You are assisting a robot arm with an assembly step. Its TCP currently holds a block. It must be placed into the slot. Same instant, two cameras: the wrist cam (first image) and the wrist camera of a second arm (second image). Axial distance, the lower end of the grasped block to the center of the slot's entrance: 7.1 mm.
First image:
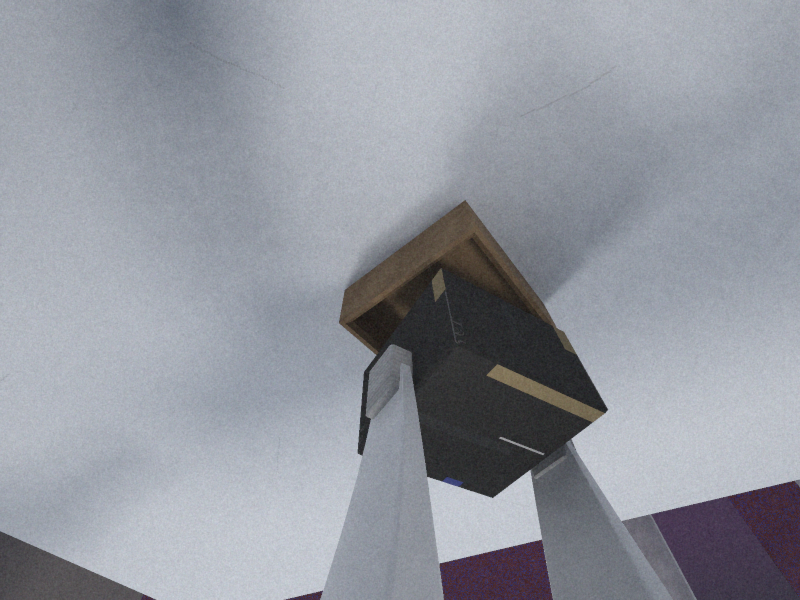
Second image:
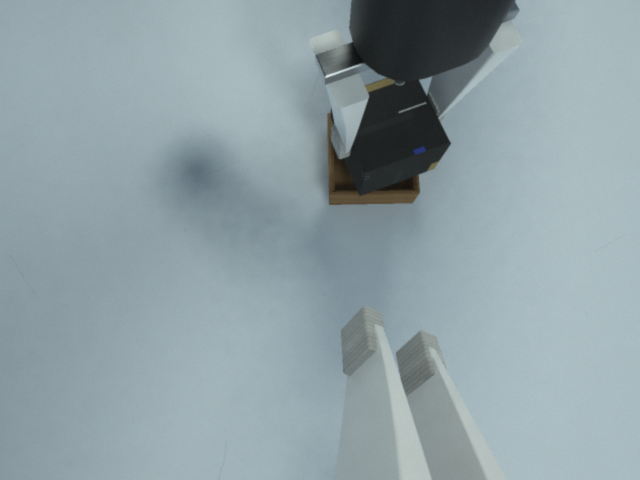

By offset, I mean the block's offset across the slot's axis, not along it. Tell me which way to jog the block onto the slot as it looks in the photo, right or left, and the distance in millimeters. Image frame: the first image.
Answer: Left, 1 millimeter
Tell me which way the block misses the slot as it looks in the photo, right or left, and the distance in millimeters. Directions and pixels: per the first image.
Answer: Right, 1 millimeter
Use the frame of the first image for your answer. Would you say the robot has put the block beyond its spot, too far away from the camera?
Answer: Yes
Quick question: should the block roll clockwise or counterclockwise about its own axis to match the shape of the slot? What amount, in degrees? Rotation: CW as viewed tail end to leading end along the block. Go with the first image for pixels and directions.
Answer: clockwise, 20 degrees
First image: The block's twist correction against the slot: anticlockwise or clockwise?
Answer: The twist correction is clockwise.
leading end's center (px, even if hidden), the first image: (460, 350)
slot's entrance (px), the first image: (452, 330)
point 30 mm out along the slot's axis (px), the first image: (463, 385)
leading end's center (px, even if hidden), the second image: (381, 148)
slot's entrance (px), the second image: (372, 151)
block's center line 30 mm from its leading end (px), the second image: (387, 127)
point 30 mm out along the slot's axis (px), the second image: (378, 131)
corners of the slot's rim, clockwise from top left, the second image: (332, 117), (408, 116), (414, 187), (334, 189)
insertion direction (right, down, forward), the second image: [0.01, 0.23, 0.97]
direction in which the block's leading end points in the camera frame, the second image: [0.01, 0.23, 0.97]
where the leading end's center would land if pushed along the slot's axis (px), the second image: (379, 153)
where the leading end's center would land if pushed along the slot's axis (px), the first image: (457, 339)
